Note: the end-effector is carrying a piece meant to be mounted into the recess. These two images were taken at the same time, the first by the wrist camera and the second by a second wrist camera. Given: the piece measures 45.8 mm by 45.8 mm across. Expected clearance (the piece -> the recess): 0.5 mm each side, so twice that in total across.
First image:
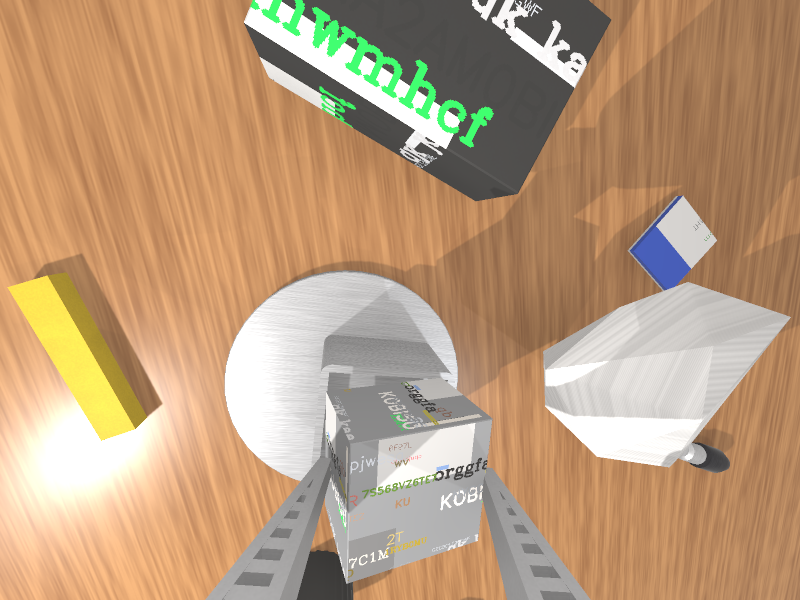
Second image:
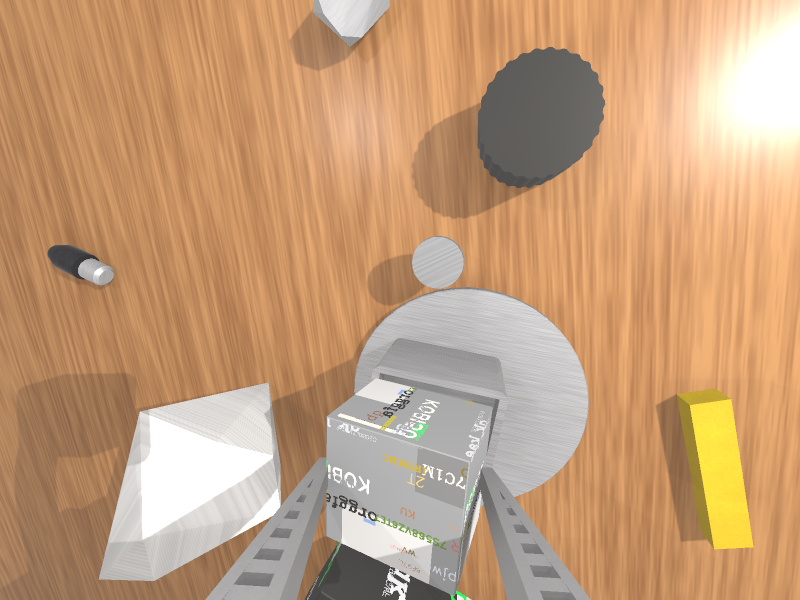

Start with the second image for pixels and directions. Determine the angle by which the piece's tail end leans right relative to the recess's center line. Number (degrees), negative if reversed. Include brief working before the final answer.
Leading end at (426, 445)
30 mm back along its center line: (393, 496)
If it were straight, that would be at (413, 501)
The difference has a component of 20.8 px left
At about 3.25 px/mm, that's 20.8 / 3.25 = 6.4 mm
Its tail end leans asin(6.4 / 30) = 12° that way, so its leading end points right
Answer: -12
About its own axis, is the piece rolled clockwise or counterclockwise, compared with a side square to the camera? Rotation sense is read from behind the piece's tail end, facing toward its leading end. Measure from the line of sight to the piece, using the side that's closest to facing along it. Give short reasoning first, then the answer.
Across its leading end, its midline runs from (374, 429) to (485, 463)
Square to the camera, that would run from (379, 410) to (477, 483)
So it's rolled about 24° counterclockwise
Answer: Counterclockwise
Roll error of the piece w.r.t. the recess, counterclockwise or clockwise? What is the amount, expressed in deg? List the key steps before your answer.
Across its leading end, its midline runs from (374, 429) to (485, 463)
Matched to the recess, that would run from (374, 425) to (484, 468)
So it's rolled about 5° counterclockwise
Answer: 5 degrees counterclockwise
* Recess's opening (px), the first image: (382, 430)
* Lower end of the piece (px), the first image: (384, 438)
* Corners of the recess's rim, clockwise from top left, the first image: (329, 372), (447, 380), (429, 482), (317, 481)
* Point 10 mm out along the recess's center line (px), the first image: (385, 445)
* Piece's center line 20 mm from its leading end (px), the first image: (404, 470)
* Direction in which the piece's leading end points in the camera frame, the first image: [-0.38, -0.22, 0.90]
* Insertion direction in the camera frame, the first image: [-0.17, -0.23, 0.96]
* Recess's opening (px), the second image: (428, 438)
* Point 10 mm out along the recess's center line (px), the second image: (424, 453)
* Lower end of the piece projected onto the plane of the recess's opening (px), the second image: (428, 438)
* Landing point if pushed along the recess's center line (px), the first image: (382, 431)
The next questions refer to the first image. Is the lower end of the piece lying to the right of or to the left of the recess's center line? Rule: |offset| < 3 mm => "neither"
neither
